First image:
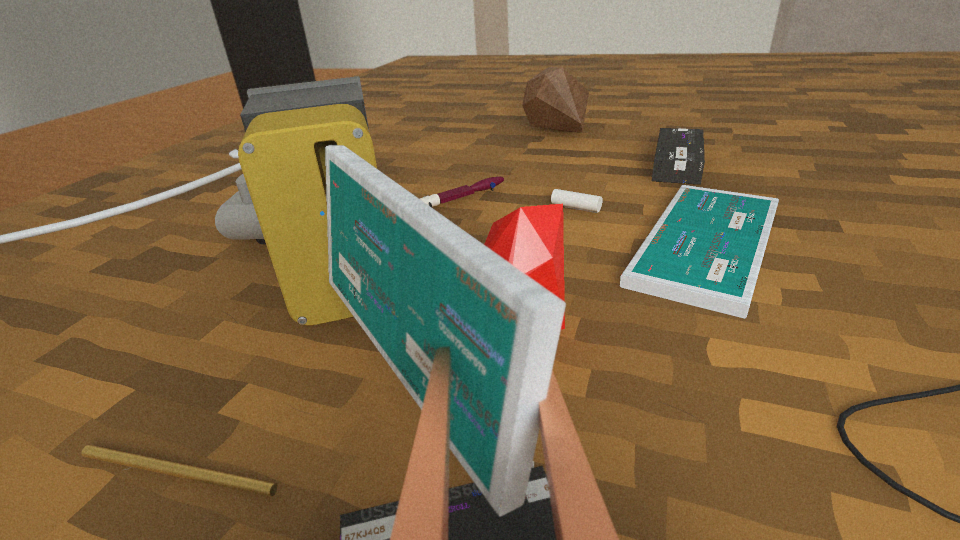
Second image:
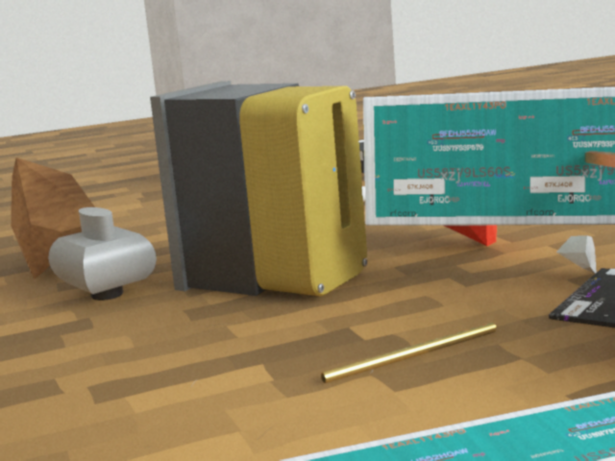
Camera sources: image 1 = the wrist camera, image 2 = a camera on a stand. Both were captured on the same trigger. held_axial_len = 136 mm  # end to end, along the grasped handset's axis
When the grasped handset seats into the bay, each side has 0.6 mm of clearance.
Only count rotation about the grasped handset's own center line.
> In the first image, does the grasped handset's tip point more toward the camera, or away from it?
Away
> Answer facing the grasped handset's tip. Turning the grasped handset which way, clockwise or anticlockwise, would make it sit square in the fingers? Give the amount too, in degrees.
Clockwise, 11 deg
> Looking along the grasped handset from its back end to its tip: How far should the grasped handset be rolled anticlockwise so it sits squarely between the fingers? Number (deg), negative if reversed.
11
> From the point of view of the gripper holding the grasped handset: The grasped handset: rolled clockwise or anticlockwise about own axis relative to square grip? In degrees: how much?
Clockwise, 11 deg
